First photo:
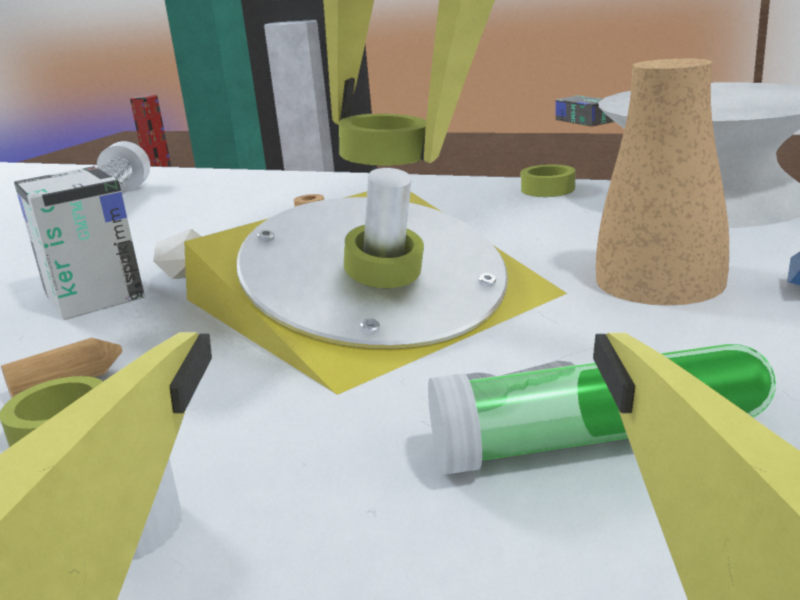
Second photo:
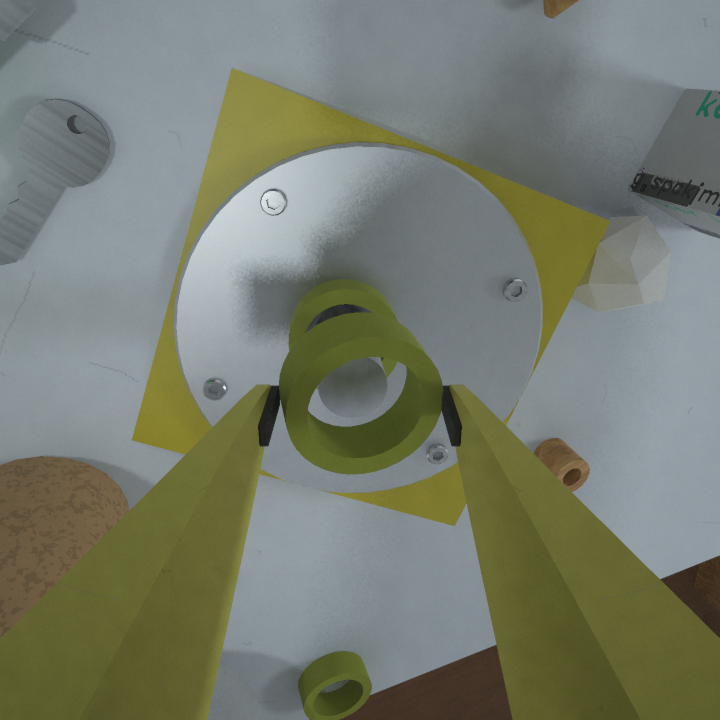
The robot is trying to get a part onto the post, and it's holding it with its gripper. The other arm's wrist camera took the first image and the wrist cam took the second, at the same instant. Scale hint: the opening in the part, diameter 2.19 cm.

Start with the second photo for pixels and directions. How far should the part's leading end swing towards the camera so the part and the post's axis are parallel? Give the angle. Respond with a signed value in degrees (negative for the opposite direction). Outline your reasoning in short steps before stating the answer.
If it were straight, the part would be seen about 24° from end-on
It's seen about 33° from end-on
Its rear end leans 33 - 24 = 9° farther from the camera, so its leading end points closer to the camera
=> -9

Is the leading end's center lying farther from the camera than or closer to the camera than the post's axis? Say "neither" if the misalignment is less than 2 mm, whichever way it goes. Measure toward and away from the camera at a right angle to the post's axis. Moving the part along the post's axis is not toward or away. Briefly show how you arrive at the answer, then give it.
The second photo: leading end at (353, 380), post at (352, 386)
The first photo: leading end at (383, 154), post at (389, 177)
Let g be the gap along the axis, d the offset away from the second photo's camera, and s the offset to the right in the second photo
s ≈ 0.4 mm
In the second photo it looks -1.2 mm out along the axis: 0.42 g + 0.91 d = -1.2
In the first photo it looks 7.5 mm out along the axis: 0.9 g + 0.41 d + 0.16 s = 7.5
Solving: g = 11.2 mm, d = -6.5 mm
=> Closer
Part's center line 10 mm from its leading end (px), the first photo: (383, 124)
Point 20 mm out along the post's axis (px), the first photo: (394, 123)
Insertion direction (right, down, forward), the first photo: [-0.08, 0.82, 0.57]
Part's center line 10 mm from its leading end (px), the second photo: (365, 407)
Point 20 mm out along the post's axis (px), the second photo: (360, 431)
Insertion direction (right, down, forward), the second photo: [-0.08, -0.38, 0.92]
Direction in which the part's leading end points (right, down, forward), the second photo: [-0.23, -0.47, 0.85]
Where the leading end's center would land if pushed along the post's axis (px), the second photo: (349, 359)
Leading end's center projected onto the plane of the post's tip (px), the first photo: (381, 184)
